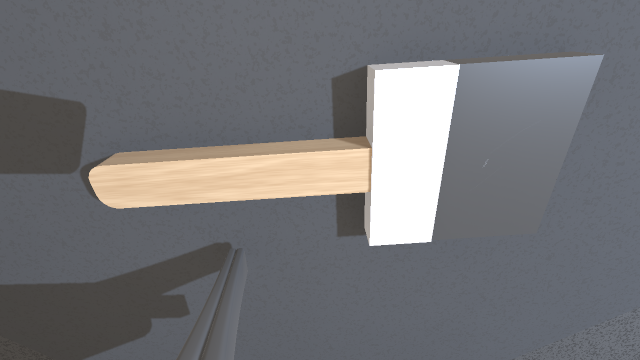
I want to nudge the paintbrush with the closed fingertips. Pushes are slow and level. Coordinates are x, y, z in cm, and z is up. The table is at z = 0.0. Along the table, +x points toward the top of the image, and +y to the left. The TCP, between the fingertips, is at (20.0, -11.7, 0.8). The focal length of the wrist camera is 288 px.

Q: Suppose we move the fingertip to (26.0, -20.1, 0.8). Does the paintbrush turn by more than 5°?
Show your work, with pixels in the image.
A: The push goes from (238, 259) to (450, 129).
In the image, it goes mostly right.
The center of mass is at (388, 162).
The push's line passes through the center of mass.
Pushing right, through the center of mass, slides it with almost no turn.
Answer: No
